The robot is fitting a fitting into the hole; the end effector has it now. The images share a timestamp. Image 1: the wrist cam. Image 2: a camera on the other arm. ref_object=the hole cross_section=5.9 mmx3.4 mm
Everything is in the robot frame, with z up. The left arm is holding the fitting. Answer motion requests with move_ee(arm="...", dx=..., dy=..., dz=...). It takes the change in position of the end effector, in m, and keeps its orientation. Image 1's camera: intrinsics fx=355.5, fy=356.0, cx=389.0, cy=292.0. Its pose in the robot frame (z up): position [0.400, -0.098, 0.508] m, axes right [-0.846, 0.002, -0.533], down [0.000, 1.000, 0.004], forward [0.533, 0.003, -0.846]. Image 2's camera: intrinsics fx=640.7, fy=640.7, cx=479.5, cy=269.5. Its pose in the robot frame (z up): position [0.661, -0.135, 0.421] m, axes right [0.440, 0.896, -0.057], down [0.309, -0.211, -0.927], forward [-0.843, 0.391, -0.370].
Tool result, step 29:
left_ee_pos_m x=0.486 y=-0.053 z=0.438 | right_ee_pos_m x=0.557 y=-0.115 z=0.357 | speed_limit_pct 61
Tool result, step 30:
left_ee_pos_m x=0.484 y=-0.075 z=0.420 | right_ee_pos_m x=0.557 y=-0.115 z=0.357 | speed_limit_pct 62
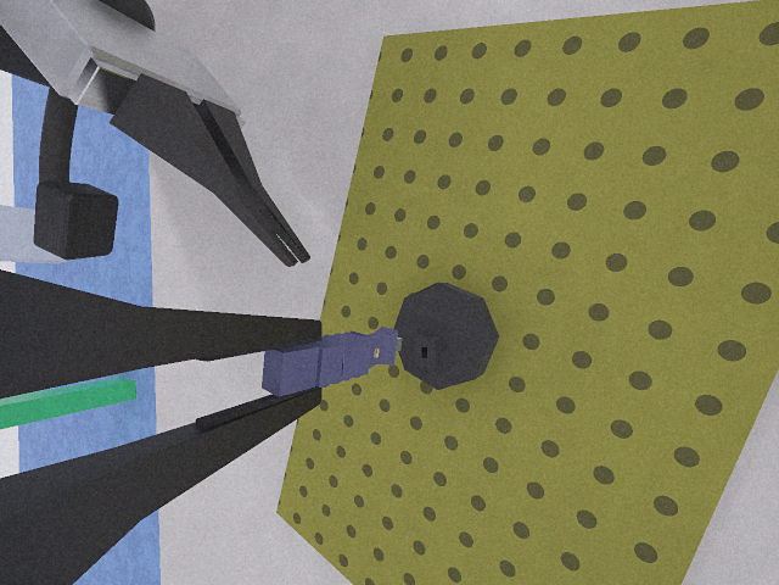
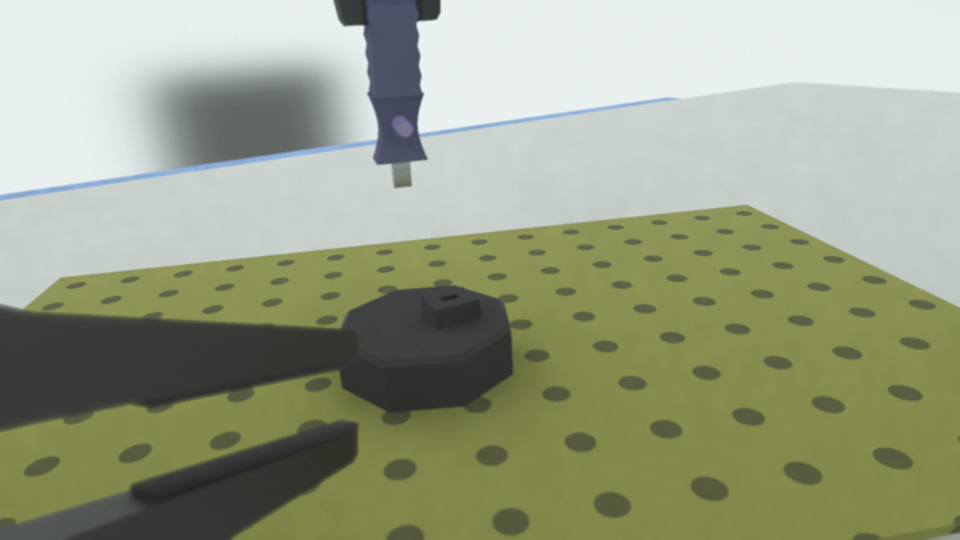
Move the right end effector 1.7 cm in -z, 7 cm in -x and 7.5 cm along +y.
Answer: move_ee(arm="right", dx=-0.070, dy=0.075, dz=-0.017)
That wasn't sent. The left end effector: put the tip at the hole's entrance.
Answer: move_ee(arm="left", dx=0.006, dy=0.010, dz=-0.037)
